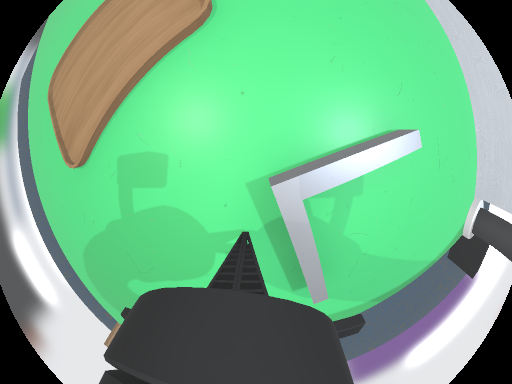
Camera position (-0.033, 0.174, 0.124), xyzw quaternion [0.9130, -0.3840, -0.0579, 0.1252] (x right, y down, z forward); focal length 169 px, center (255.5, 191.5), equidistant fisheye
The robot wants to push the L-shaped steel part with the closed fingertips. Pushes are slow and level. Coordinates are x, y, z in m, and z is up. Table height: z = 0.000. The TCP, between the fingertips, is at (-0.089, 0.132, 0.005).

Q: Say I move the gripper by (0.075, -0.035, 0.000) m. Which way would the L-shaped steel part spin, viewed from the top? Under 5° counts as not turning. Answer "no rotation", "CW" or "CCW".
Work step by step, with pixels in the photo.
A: The push goes from (245, 233) to (341, 199).
In the photo, it goes mostly right.
The center of mass is at (335, 206). Projected to the push's height, it's at (331, 202).
The push's line passes through the center of mass.
Pushing right, through the center of mass, slides it with almost no turn.
Answer: no rotation

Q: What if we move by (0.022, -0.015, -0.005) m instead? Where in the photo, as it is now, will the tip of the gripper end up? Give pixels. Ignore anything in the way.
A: (277, 225)
